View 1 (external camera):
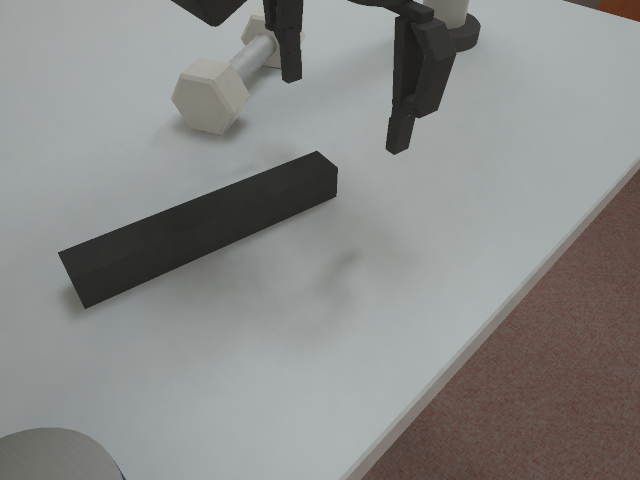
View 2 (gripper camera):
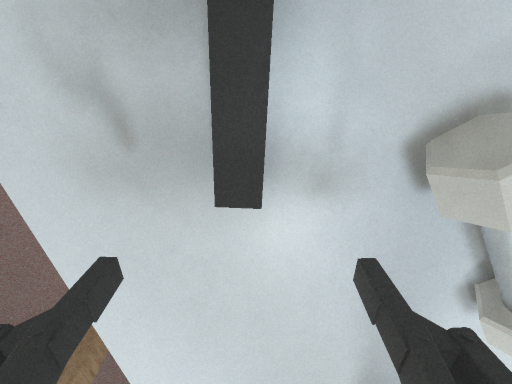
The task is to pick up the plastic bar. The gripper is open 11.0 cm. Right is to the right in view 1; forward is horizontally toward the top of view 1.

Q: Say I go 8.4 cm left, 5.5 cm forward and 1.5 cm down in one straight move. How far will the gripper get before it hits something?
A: About 6.9 cm
